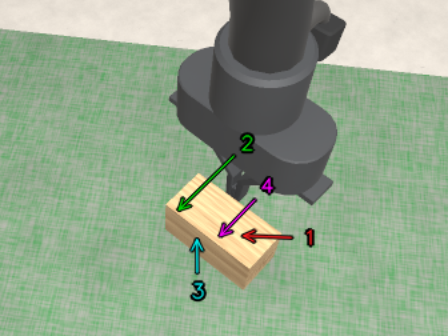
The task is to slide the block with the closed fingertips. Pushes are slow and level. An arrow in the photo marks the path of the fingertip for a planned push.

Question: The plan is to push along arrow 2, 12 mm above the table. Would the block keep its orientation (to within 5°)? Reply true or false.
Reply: false
